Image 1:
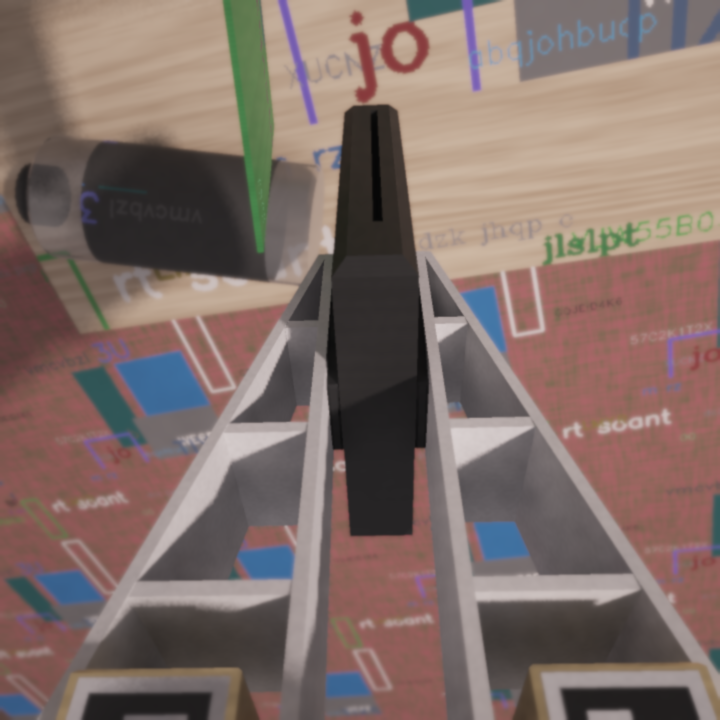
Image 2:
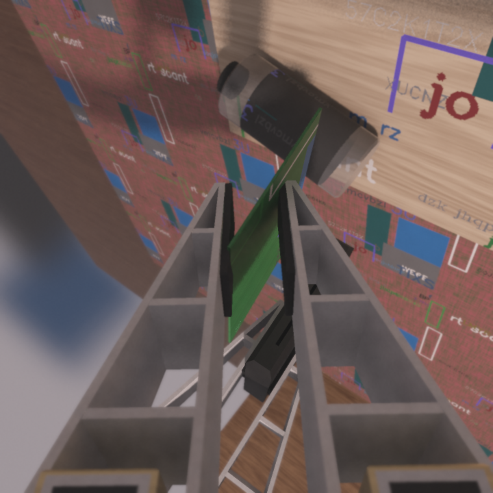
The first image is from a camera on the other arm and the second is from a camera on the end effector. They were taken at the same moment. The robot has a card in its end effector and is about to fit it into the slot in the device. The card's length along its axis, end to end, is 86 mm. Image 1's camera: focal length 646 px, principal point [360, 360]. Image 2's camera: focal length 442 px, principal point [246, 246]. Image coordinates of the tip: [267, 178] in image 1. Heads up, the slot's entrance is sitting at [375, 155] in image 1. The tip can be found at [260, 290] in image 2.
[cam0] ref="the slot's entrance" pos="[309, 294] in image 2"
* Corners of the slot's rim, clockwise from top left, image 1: [370, 111], [377, 111], [382, 219], [372, 219]
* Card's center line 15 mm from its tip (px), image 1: [257, 89]
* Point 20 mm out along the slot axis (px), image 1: [373, 40]
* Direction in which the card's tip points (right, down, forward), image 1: [0.03, 0.78, 0.62]
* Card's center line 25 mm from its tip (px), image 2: [264, 266]
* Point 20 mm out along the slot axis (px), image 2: [316, 276]
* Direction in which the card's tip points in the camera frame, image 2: [-0.03, 0.47, 0.88]
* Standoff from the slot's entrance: 0.8 mm
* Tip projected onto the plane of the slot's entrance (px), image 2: [260, 291]
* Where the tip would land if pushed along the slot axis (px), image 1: [268, 182]
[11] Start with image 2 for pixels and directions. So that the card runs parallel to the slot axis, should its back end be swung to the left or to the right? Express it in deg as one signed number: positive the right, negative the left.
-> -1
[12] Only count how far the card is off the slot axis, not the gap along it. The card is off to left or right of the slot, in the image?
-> Left
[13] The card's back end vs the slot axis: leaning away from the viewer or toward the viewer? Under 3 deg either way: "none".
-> none
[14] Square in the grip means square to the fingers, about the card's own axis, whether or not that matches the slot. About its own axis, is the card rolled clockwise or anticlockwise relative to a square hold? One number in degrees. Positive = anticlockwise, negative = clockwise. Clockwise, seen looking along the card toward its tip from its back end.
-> -30
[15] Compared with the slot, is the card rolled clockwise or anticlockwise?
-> Anticlockwise
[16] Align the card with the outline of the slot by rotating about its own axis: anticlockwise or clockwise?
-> Clockwise
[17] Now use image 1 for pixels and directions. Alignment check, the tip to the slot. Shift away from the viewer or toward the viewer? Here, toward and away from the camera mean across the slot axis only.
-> Away
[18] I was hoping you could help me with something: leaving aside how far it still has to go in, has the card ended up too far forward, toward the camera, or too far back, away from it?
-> forward
